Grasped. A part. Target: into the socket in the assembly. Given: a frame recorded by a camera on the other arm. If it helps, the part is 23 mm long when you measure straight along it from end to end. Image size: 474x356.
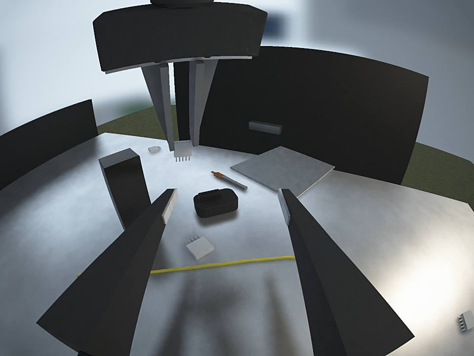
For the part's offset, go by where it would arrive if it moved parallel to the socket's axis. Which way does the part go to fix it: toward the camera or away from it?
Toward the camera, 22 mm.
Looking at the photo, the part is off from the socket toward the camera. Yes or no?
No
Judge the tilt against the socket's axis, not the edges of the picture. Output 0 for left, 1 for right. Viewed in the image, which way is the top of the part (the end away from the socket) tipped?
1
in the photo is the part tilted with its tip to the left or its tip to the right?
left
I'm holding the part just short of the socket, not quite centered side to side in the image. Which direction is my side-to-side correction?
Rightward.
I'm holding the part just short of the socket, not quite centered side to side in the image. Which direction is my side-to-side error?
Leftward.
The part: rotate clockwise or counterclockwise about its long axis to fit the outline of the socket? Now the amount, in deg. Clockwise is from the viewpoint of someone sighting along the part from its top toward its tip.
Unclear from this view: probably between 14 degrees clockwise and 15 degrees counterclockwise. A closer look or another angle would help.
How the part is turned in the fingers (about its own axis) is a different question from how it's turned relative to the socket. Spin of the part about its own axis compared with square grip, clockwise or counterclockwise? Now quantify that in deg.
Unclear from this view: somewhere between 5 degrees clockwise and 24 degrees counterclockwise. A closer look or another angle would help.
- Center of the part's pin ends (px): [182, 161]
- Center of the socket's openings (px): [209, 192]
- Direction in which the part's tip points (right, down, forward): [-0.13, 0.83, 0.55]
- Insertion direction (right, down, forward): [-0.01, 0.86, 0.51]
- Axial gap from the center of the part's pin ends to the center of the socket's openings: 29 mm
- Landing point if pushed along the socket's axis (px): [186, 184]
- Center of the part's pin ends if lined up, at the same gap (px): [207, 167]
